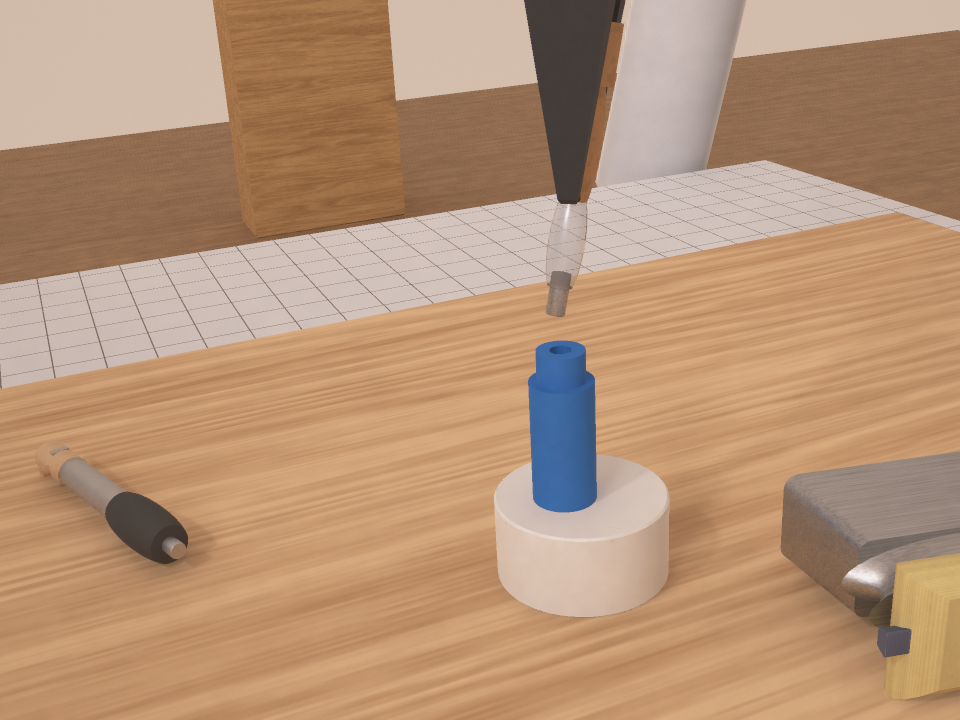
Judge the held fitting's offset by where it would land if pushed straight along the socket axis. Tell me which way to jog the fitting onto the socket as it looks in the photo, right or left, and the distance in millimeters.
Right, 1 millimeter
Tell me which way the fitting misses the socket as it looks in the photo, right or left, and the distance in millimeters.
Left, 1 millimeter
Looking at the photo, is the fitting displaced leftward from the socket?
Yes
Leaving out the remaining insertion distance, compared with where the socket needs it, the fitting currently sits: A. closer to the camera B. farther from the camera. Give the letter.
B
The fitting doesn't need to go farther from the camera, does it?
No, it doesn't.
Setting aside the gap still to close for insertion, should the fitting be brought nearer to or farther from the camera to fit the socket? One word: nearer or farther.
nearer
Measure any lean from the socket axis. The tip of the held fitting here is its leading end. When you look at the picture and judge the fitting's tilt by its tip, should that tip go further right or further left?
The tip should go further right.
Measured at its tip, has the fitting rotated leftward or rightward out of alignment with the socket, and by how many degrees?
Leftward, 10°
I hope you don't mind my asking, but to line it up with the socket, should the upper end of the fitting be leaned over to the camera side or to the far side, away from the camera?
Camera side
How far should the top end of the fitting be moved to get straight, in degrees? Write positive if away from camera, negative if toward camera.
-6°
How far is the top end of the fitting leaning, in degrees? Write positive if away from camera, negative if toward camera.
+6°
